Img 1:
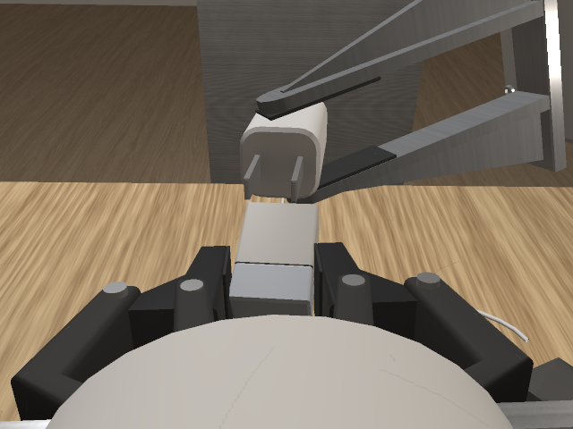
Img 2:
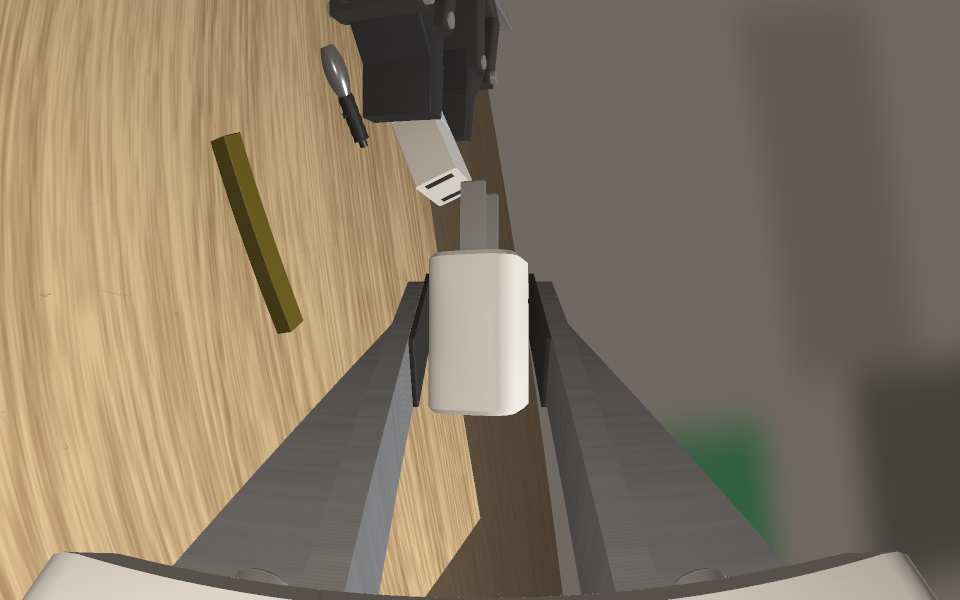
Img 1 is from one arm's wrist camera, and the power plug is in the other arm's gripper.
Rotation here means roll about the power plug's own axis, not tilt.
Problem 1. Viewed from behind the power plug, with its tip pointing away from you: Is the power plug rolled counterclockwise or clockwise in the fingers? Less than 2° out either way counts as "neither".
counterclockwise
